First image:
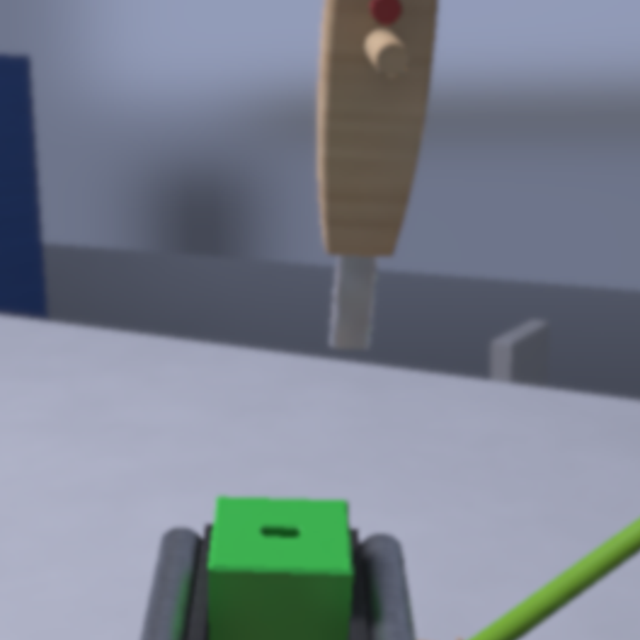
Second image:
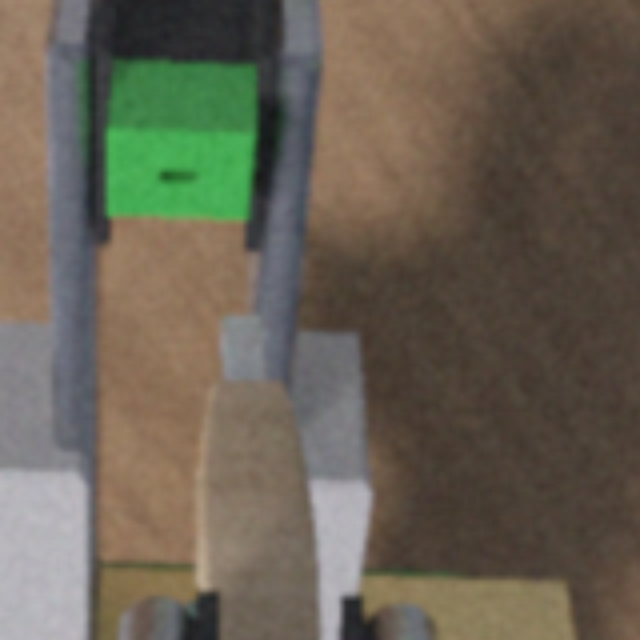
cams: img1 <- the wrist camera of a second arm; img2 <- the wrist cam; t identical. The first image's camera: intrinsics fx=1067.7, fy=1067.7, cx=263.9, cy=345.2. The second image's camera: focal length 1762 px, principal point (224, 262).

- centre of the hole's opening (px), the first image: (281, 531)
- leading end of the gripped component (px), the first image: (349, 346)
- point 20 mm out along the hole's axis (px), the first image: (285, 383)
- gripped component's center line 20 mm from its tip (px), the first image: (366, 160)
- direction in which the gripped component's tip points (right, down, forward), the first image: [-0.05, 0.91, 0.40]
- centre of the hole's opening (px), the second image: (180, 177)
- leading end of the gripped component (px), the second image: (242, 321)
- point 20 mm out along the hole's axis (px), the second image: (176, 310)
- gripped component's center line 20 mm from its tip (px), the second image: (251, 466)
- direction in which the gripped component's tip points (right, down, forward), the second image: [-0.03, -0.64, 0.77]
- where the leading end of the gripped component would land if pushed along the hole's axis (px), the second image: (242, 164)
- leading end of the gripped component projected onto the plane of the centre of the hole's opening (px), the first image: (339, 519)

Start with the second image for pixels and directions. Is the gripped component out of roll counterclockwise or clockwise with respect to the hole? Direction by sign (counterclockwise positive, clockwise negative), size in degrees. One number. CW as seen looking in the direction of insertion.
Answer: 3

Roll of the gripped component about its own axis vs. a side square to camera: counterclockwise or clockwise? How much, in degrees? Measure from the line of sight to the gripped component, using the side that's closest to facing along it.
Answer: Unclear from this view: probably between 23° clockwise and 10° counterclockwise. I'd look again from closer, or from another side.

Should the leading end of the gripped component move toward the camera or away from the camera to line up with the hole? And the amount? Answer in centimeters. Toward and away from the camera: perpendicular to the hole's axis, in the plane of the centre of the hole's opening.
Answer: 0.22 cm away

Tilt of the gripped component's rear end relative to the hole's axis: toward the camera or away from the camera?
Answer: toward

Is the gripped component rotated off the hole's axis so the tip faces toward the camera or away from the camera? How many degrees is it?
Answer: 6° away

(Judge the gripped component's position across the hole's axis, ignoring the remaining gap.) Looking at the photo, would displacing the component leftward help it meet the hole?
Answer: Yes

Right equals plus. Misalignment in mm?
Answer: 6.8 mm

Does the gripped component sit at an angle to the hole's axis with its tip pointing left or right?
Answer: left

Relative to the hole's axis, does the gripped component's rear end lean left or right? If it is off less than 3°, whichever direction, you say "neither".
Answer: neither
